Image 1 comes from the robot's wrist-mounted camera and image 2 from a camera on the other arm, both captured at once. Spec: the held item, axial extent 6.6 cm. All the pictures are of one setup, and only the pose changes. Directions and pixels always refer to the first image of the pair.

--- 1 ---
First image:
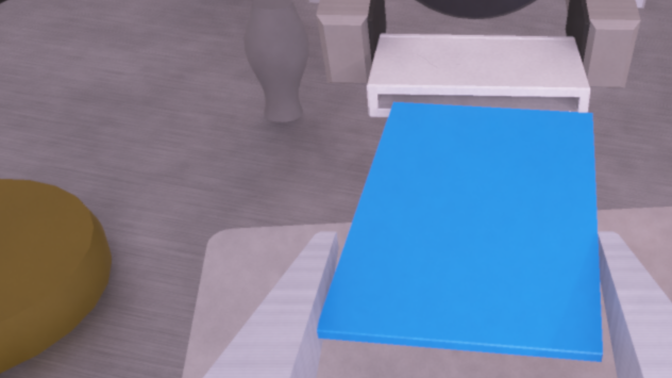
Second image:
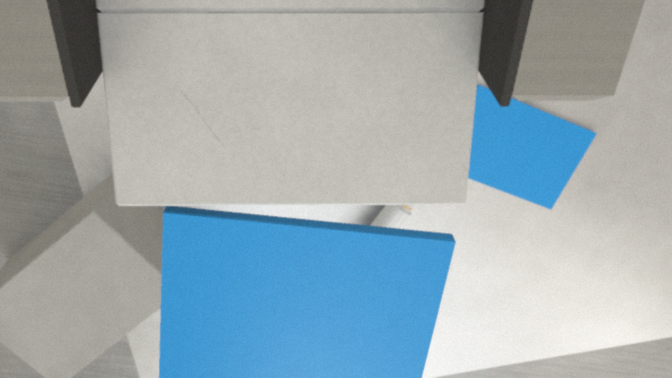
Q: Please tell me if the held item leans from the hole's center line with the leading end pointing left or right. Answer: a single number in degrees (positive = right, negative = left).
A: 6.4
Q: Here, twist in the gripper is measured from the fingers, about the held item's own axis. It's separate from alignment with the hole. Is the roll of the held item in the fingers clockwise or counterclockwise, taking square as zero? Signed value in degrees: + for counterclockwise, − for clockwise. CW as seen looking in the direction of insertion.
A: 0.3
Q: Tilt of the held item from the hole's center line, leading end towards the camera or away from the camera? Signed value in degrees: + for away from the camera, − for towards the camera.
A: -4.5
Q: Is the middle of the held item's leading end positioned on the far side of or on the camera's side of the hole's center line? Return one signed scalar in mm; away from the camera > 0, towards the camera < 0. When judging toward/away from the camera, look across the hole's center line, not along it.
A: -0.3
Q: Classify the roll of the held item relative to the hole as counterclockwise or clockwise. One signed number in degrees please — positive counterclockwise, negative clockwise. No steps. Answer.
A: 1.0
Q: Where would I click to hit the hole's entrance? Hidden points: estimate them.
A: [478, 103]

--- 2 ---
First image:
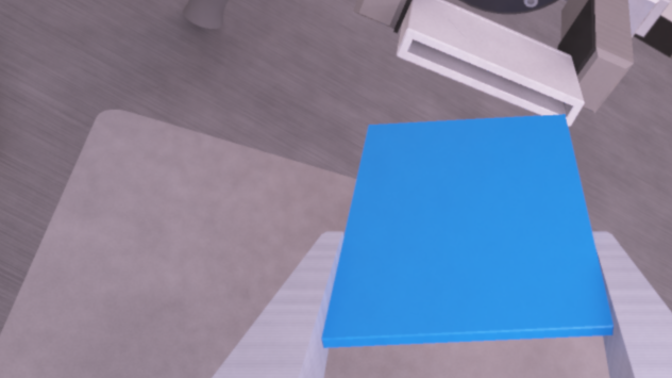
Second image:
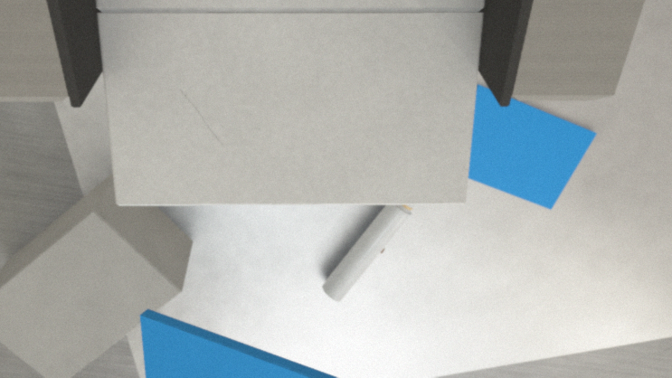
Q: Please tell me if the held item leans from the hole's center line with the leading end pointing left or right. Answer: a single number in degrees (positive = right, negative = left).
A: 0.0
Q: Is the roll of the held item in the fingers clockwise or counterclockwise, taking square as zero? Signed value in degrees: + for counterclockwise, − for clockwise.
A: 3.6
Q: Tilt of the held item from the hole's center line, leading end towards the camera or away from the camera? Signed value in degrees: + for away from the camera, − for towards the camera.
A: 0.0
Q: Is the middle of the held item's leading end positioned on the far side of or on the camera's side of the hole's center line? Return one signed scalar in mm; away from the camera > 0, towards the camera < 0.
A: -3.1
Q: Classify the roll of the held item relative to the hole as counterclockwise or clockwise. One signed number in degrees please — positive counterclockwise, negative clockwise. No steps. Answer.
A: 27.8
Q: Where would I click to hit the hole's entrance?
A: [492, 80]

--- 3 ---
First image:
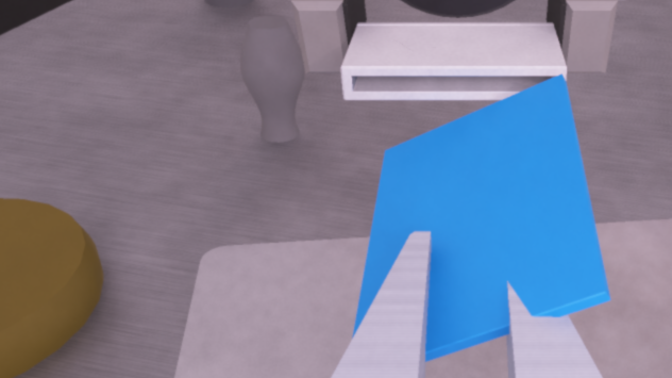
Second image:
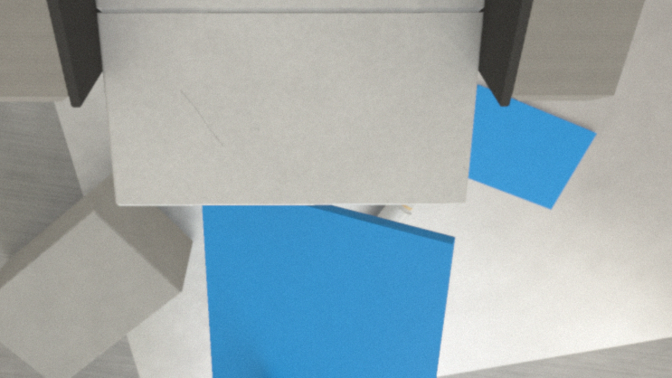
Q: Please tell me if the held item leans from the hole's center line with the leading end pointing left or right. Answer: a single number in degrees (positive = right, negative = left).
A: 0.4
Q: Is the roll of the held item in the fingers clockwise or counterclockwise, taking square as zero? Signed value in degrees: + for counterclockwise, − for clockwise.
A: 26.9
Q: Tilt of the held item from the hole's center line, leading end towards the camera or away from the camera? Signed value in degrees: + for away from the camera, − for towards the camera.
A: -5.2
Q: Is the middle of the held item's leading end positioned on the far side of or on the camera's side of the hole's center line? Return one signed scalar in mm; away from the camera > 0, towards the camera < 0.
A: 5.8
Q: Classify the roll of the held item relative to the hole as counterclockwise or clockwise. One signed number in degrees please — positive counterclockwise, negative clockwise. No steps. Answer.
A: 26.9
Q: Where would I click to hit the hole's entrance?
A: [453, 84]
